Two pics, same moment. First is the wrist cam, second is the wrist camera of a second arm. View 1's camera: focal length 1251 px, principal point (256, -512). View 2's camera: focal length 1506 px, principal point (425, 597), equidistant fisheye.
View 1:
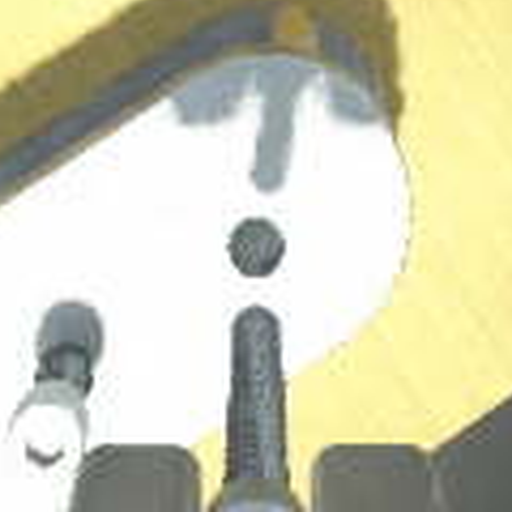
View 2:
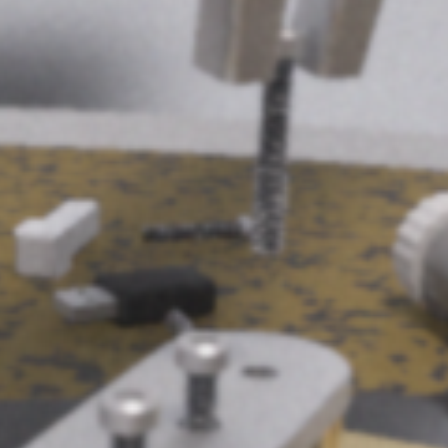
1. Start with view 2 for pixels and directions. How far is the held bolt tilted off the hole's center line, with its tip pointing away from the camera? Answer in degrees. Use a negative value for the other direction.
0

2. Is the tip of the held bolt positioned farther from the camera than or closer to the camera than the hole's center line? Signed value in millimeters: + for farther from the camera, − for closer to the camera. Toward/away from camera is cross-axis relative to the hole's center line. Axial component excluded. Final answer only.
0.4
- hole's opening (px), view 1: (256, 247)
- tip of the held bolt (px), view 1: (256, 330)
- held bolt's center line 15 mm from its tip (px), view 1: (256, 421)
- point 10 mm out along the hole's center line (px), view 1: (256, 290)
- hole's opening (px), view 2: (259, 372)
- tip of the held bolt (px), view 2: (266, 250)
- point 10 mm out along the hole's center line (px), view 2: (263, 309)
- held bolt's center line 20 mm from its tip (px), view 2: (274, 117)
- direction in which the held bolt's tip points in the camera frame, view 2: [-0.10, 0.88, 0.47]
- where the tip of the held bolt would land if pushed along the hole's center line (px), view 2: (258, 371)
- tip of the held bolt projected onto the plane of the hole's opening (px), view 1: (256, 243)
